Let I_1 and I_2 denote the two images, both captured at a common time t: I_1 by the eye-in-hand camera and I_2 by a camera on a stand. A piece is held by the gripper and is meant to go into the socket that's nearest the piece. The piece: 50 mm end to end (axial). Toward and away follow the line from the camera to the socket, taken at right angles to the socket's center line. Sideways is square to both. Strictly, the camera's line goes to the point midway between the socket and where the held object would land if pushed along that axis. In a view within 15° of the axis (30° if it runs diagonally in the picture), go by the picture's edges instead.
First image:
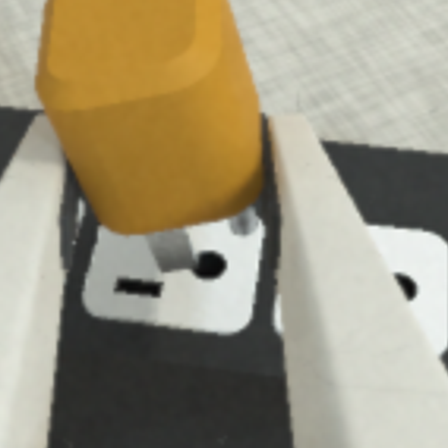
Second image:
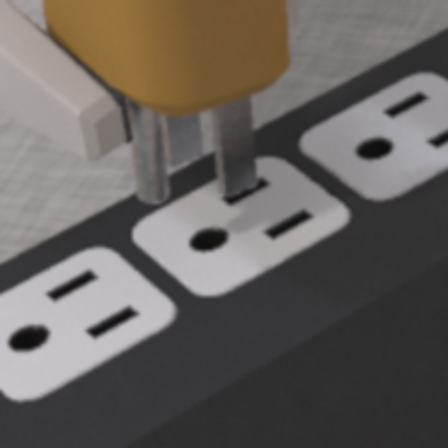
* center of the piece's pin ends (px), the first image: [210, 232]
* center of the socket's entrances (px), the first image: [174, 260]
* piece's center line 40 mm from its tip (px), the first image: [142, 60]
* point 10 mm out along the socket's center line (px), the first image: [173, 225]
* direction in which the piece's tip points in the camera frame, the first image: [0.26, 0.68, 0.69]
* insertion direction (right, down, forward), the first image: [0.02, 0.68, 0.73]
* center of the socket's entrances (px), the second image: [240, 222]
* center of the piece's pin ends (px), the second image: [185, 185]
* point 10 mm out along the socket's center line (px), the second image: [221, 168]
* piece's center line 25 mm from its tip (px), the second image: [167, 22]
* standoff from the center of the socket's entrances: 10 mm
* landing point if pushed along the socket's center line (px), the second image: [204, 239]
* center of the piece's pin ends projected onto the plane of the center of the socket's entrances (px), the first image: [210, 268]
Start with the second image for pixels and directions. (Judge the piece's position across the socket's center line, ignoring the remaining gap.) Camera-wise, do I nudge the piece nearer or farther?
farther
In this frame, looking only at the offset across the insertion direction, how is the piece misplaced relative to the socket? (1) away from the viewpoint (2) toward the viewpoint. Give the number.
2
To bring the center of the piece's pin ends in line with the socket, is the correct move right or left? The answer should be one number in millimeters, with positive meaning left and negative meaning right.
-6
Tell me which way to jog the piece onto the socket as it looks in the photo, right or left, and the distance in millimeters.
Right, 6 millimeters
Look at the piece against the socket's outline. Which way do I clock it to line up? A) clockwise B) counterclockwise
A
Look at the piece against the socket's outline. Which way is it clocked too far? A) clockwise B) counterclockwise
B
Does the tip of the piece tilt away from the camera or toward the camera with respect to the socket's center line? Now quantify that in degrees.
toward, 6°
